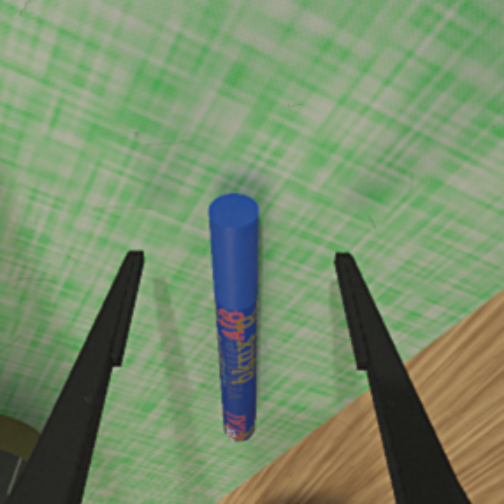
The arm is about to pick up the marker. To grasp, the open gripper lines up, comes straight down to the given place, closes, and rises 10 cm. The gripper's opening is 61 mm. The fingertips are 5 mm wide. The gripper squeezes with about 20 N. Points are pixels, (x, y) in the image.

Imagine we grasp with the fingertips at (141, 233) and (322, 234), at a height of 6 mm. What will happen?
It's held firmly, and lifts cleanly.
